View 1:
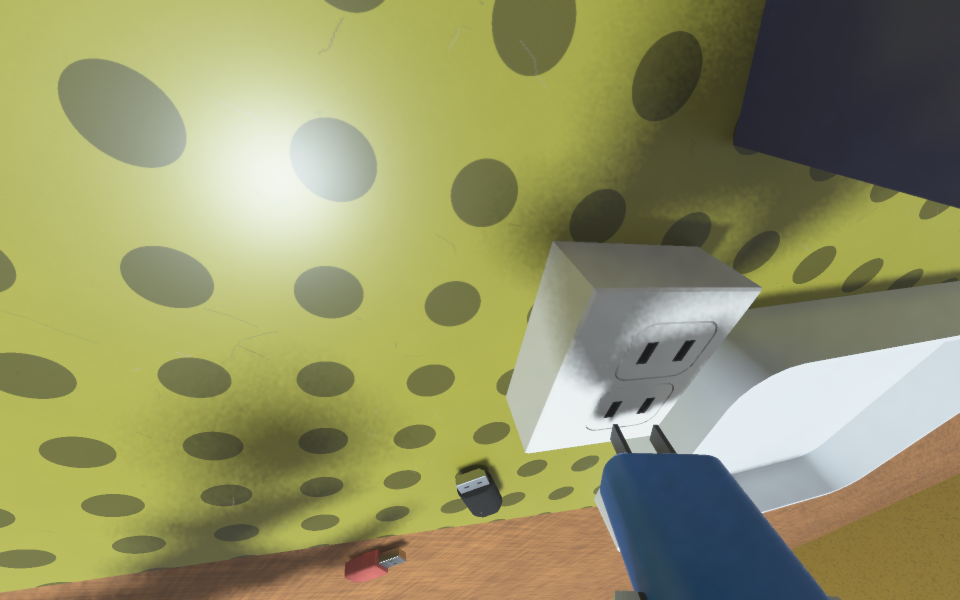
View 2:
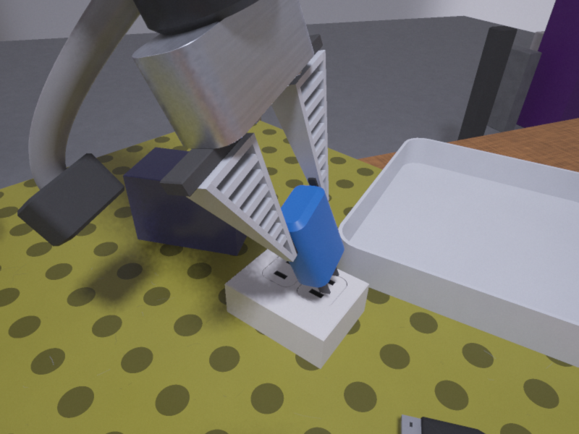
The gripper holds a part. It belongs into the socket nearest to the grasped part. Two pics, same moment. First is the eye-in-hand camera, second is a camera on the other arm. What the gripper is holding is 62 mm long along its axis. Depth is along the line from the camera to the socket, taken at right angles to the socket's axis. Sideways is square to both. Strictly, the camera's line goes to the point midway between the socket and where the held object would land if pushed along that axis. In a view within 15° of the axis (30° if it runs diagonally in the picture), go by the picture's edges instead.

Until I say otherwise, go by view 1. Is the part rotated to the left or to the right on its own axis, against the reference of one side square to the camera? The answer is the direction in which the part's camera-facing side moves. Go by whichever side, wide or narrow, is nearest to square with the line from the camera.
Right

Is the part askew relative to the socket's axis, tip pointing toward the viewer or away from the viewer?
Away

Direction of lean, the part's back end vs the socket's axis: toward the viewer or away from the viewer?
Toward

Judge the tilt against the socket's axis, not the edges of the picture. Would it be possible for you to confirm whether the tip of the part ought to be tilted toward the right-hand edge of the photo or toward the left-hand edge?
It ought to be tilted toward the left-hand edge.

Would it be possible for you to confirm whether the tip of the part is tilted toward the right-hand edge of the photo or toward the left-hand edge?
It is tilted toward the right-hand edge.

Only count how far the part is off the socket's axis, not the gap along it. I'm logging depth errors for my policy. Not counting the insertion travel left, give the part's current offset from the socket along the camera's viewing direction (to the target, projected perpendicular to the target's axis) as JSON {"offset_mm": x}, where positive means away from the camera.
{"offset_mm": 3.3}

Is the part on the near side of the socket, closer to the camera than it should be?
No

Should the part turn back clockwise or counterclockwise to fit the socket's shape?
clockwise

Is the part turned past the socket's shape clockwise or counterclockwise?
counterclockwise
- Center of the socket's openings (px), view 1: [629, 407]
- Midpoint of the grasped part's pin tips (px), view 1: [633, 431]
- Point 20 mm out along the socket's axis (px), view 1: [670, 467]
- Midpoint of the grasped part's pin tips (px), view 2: [329, 283]
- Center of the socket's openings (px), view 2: [322, 287]
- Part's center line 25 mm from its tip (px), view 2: [317, 254]
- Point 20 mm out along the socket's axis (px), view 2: [324, 260]
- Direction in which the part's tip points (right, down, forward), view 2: [0.32, 0.72, 0.62]
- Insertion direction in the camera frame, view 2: [-0.02, 0.82, 0.57]
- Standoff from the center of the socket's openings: 5.5 mm
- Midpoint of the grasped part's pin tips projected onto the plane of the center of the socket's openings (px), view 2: [329, 290]
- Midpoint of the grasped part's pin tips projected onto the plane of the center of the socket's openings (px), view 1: [623, 416]

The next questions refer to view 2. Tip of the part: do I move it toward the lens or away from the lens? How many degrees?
Toward the lens, 8.6°
